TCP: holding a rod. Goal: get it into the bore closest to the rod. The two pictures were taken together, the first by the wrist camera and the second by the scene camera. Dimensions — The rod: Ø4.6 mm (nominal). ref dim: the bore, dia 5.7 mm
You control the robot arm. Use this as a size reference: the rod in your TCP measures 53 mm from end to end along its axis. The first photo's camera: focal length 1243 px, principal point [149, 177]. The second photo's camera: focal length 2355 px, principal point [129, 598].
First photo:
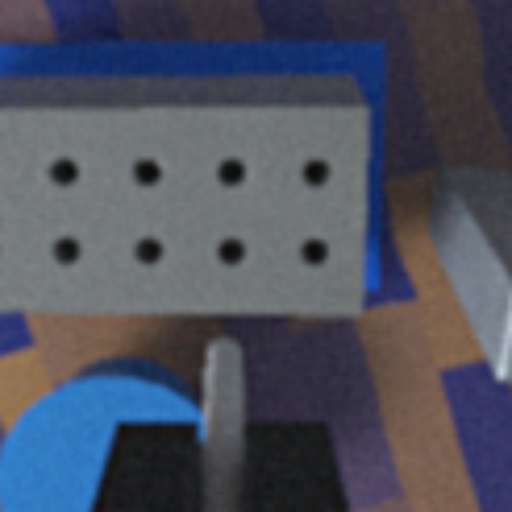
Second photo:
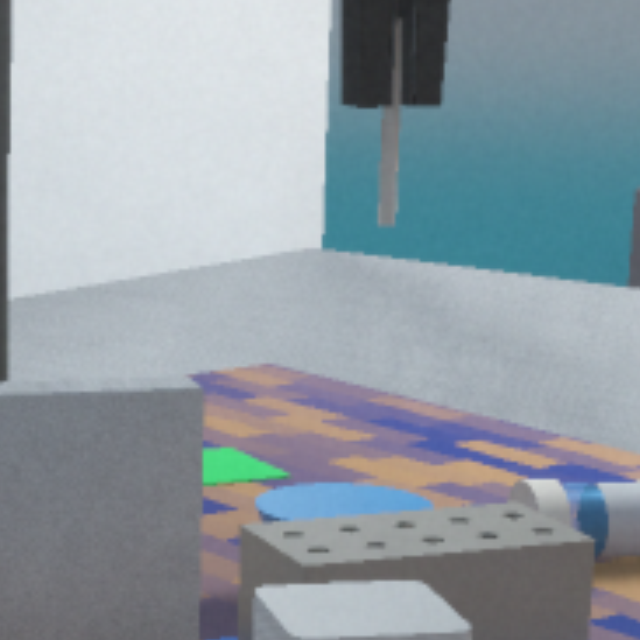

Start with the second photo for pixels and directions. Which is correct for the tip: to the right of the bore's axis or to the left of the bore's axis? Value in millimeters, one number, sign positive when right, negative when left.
-0.5
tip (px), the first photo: [225, 353]
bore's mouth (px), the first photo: [232, 172]
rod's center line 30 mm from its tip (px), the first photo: [222, 460]
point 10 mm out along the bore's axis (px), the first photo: [232, 185]
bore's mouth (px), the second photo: [375, 544]
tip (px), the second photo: [386, 225]
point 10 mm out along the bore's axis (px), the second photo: [376, 509]
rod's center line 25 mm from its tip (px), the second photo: [390, 127]
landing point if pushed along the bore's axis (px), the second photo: [373, 542]
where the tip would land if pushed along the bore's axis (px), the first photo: [229, 184]
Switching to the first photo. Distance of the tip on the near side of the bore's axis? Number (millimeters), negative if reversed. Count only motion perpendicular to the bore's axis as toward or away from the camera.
-2.5
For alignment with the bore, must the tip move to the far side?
no
